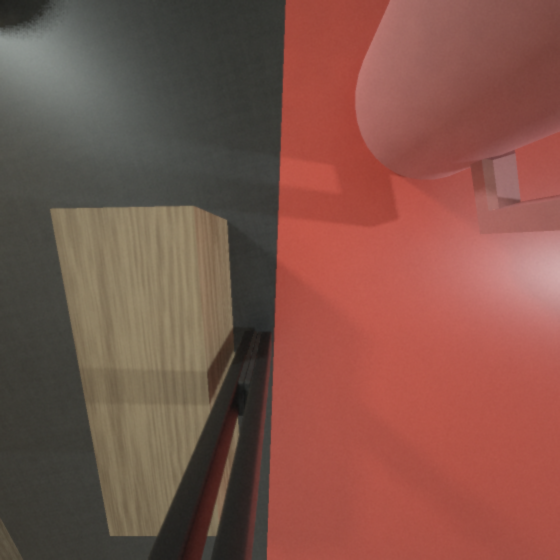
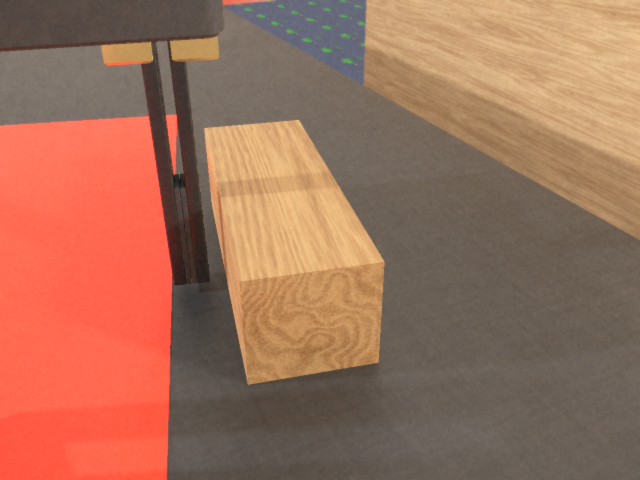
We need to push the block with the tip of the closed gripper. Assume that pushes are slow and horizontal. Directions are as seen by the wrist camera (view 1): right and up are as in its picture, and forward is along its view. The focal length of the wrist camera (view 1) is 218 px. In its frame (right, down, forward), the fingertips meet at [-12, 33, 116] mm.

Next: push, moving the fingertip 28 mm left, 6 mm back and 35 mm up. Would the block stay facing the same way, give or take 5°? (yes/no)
no
